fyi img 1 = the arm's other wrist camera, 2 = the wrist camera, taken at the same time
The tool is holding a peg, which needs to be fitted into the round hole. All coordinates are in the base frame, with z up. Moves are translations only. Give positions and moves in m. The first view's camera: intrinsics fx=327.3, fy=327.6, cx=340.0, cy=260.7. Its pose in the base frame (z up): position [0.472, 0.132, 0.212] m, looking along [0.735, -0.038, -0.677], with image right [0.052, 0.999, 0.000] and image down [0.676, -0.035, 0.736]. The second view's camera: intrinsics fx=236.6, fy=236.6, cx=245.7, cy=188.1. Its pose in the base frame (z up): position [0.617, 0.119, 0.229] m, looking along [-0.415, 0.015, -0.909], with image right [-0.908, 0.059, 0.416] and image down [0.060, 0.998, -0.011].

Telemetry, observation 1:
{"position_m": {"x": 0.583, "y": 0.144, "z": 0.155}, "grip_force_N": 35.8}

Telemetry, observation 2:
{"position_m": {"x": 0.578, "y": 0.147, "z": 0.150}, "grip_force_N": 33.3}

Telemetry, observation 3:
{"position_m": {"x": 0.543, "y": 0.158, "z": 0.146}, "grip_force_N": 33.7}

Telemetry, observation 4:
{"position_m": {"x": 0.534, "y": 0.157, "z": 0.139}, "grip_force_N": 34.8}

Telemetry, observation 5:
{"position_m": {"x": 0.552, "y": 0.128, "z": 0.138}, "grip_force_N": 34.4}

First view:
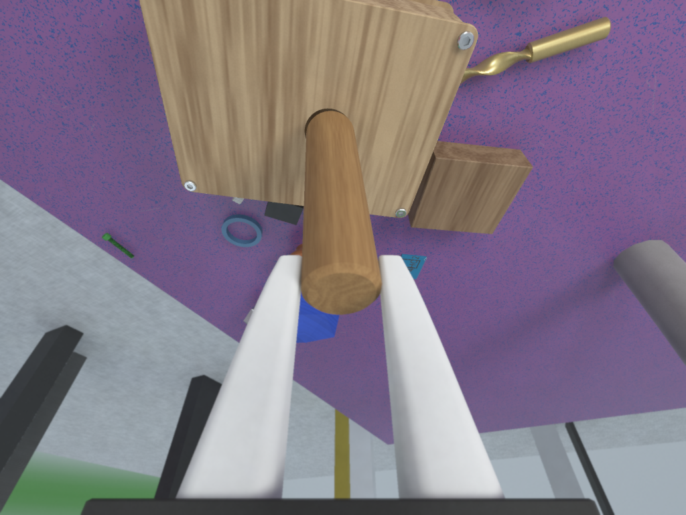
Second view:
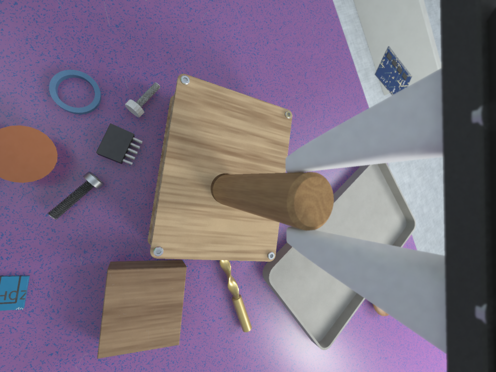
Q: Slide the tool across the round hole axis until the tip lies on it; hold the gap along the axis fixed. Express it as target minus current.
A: {"x": 0.000, "y": -0.001, "z": 0.000}
